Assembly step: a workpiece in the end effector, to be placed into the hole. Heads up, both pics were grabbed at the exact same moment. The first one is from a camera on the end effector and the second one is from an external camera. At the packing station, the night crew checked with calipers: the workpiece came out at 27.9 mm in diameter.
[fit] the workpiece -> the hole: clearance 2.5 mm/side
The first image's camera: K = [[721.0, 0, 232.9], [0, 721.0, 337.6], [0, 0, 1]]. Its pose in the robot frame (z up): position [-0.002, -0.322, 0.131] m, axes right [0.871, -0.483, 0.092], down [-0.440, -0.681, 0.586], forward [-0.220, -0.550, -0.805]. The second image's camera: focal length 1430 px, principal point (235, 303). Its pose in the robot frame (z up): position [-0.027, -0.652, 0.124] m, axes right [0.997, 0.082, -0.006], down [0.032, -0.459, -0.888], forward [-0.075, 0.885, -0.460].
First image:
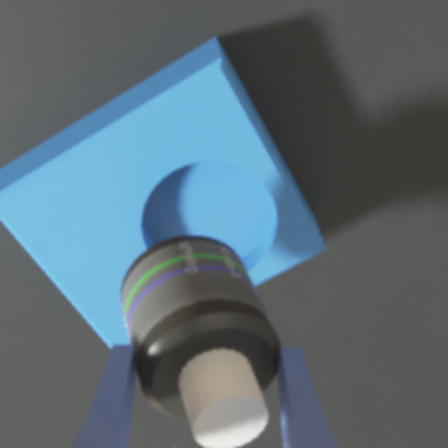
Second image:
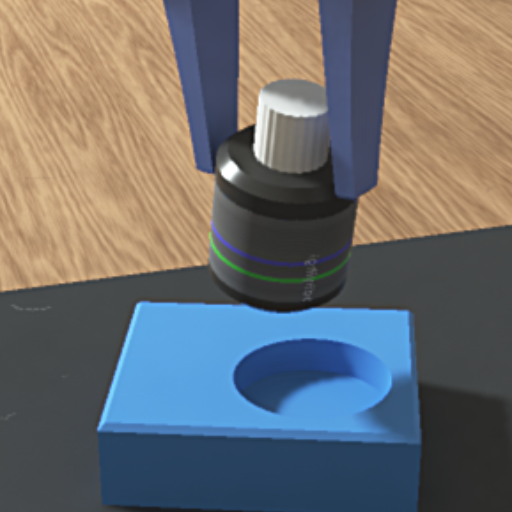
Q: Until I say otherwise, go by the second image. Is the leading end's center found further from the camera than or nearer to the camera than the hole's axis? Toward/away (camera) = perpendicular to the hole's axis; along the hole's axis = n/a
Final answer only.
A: further

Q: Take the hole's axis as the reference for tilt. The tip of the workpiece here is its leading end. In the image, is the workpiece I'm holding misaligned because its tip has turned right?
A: No

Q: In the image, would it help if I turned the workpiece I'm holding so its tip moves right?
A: Yes
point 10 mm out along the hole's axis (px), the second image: (312, 334)
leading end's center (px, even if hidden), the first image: (182, 284)
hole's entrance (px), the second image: (312, 376)
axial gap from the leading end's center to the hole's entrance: 22.1 mm
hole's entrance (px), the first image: (209, 225)
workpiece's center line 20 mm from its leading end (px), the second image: (286, 193)
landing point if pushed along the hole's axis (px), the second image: (275, 371)
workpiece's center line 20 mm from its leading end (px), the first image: (203, 344)

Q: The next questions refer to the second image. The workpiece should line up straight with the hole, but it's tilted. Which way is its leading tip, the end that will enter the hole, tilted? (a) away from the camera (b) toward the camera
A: a
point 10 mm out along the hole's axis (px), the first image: (212, 245)
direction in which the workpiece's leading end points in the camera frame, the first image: [-0.26, -0.65, 0.71]
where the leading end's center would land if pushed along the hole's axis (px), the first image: (179, 235)
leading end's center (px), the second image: (276, 276)
